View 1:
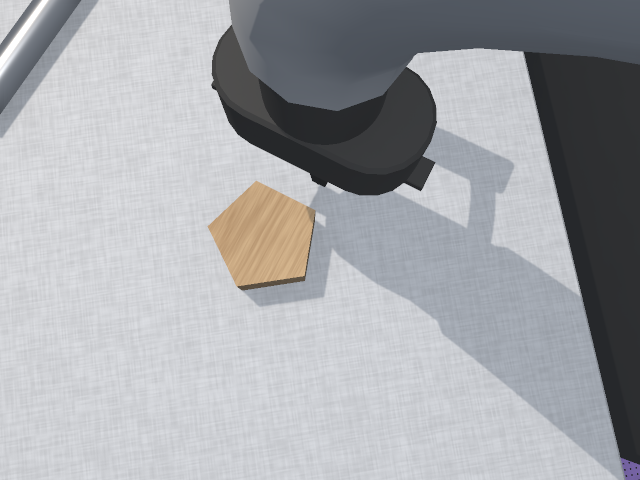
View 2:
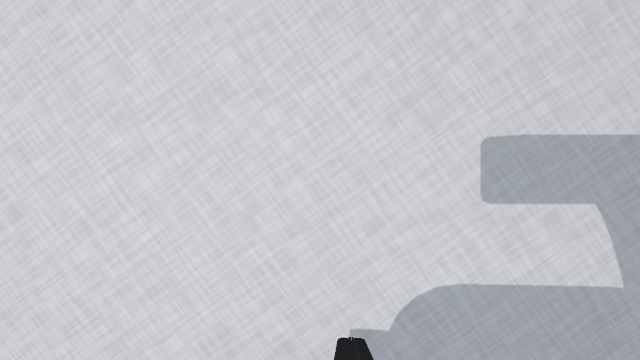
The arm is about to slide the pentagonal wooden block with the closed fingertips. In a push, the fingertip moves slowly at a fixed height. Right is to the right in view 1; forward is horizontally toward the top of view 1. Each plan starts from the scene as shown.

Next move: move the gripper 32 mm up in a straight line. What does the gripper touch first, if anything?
Nothing

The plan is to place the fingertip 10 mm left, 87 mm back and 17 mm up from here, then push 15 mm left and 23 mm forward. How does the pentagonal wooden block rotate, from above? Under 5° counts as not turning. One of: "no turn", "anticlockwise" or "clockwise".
no turn

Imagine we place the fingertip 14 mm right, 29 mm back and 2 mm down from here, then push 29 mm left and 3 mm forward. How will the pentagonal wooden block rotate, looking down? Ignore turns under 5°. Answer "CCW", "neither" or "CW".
CCW

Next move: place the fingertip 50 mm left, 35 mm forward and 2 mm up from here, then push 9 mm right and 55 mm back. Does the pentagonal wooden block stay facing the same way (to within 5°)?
Yes.

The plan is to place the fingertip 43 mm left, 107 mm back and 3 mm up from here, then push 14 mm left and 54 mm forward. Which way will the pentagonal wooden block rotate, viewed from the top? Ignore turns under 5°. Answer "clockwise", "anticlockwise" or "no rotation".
clockwise

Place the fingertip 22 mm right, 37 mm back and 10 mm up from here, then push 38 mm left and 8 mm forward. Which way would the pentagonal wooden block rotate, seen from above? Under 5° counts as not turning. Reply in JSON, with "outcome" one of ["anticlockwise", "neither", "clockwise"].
{"outcome": "anticlockwise"}

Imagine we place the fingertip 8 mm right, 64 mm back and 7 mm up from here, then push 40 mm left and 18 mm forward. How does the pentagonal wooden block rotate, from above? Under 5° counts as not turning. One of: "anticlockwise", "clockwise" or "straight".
straight

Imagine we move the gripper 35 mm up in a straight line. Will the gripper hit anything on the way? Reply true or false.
false

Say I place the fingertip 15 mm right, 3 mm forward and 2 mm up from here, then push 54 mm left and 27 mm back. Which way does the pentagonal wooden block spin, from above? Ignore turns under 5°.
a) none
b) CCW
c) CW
b

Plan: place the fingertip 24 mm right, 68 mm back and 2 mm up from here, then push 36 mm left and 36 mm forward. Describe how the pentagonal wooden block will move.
It slides, and turns counterclockwise by about 20° (seen from above).

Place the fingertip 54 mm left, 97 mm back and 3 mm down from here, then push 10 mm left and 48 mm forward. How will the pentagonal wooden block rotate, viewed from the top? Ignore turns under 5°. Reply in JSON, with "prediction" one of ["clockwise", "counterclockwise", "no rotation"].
{"prediction": "clockwise"}

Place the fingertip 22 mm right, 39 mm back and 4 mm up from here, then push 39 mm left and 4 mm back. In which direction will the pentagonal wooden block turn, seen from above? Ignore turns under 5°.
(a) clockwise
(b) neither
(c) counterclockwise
b

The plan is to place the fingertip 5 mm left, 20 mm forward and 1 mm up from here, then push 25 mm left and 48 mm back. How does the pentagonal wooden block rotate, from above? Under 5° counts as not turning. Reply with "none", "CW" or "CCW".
none

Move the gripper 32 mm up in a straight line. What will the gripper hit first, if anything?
Nothing
